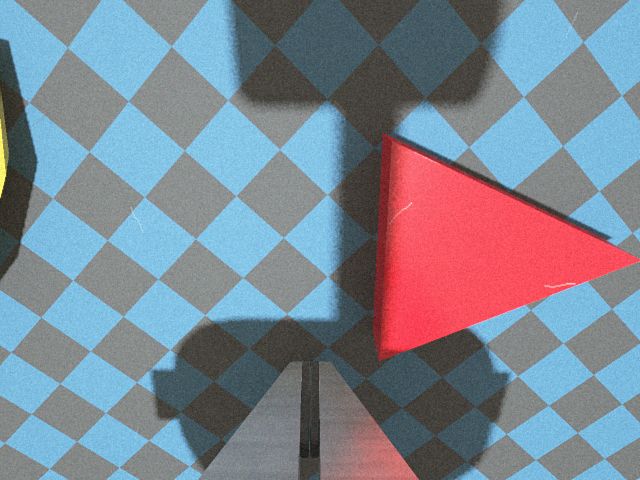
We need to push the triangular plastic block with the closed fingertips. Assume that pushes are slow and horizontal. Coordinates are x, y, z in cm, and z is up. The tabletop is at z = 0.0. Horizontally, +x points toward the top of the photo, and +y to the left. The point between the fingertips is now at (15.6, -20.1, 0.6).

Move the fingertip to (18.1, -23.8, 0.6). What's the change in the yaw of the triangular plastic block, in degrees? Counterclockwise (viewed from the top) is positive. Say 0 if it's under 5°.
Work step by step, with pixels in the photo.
The push goes from (310, 368) to (457, 283).
In the photo, it goes mostly right.
The center of mass is at (461, 250).
The push's line passes below the center of mass.
Pushing right, below the center of mass, turns it counterclockwise.
Answer: 41
